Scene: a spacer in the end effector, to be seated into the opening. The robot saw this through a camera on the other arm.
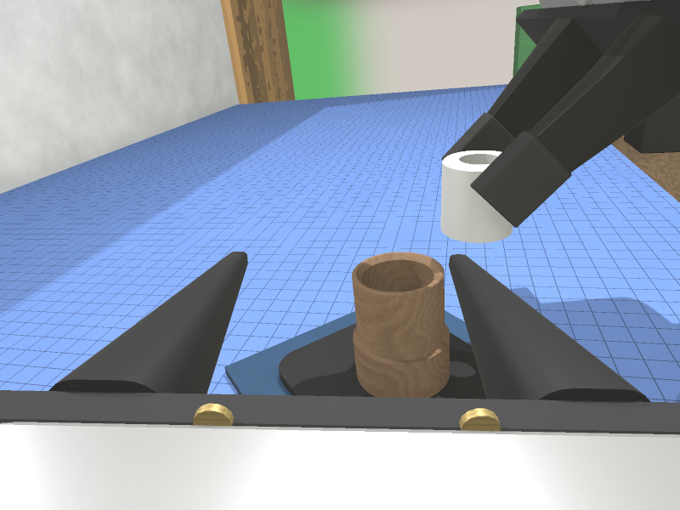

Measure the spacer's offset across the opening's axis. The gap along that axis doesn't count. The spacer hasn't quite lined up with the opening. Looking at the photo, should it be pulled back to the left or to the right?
It should be pulled back to the left.
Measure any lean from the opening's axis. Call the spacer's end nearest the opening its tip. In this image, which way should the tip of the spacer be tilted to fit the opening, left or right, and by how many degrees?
Right, 1.6 degrees
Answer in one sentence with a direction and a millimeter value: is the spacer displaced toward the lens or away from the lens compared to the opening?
It is displaced 15.5 mm away from the lens.
